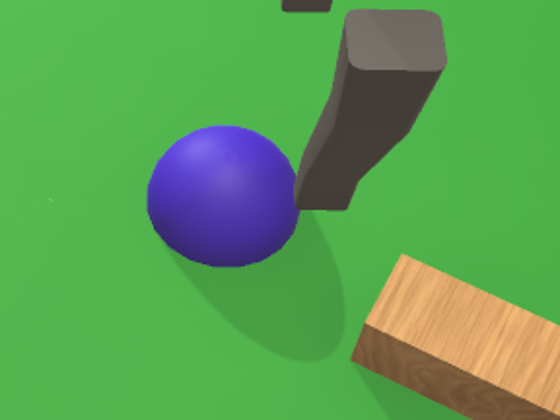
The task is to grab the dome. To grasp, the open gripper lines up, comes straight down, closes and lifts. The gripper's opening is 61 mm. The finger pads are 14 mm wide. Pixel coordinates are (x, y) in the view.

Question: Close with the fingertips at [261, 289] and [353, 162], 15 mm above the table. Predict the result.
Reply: The fingers miss it, and close on air.
